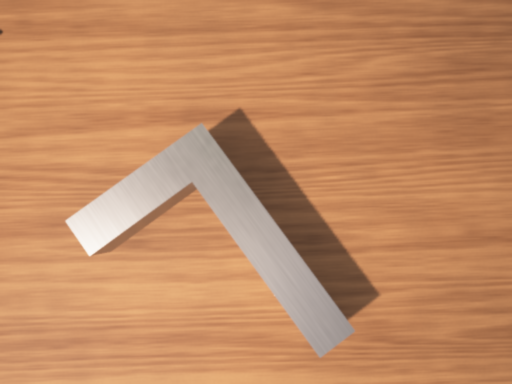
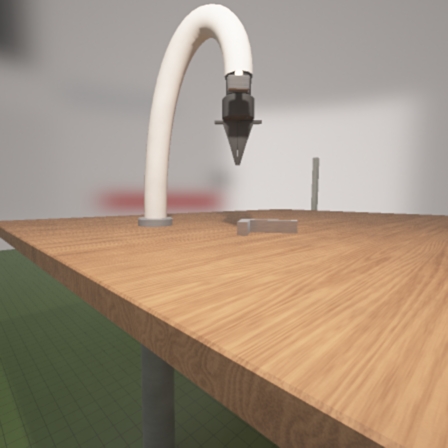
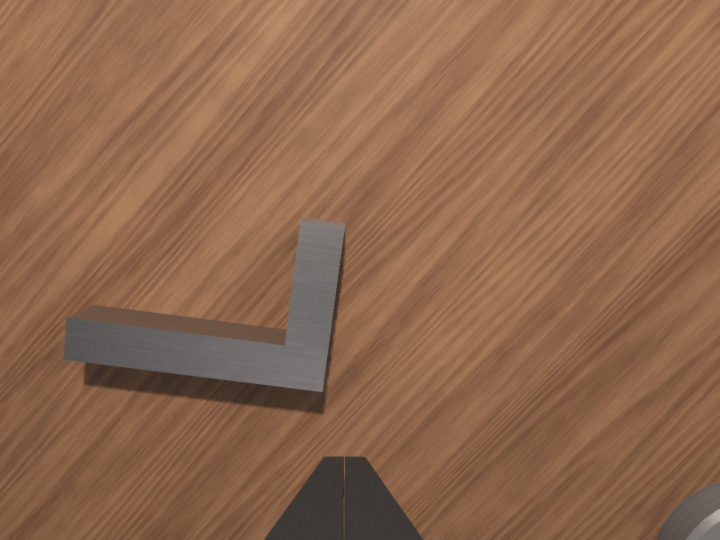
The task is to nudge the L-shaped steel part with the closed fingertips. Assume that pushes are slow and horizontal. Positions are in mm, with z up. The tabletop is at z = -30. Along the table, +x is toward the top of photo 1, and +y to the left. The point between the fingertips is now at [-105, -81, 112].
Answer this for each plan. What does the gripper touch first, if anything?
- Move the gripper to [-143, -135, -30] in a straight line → The L-shaped steel part
